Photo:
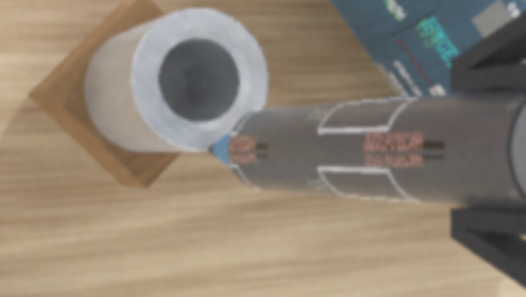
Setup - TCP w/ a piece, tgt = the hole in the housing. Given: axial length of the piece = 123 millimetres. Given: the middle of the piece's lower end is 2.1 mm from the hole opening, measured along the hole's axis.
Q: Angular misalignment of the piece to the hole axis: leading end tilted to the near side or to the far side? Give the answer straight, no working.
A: near side
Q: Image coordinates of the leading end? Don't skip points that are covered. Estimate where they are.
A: (211, 149)
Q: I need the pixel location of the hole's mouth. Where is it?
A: (202, 79)
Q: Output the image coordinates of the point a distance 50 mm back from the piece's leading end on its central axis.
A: (323, 149)
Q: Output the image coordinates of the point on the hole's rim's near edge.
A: (160, 83)
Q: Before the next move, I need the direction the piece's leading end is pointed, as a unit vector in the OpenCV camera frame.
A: [-0.50, 0.00, 0.87]
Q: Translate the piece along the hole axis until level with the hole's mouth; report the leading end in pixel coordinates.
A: (208, 149)
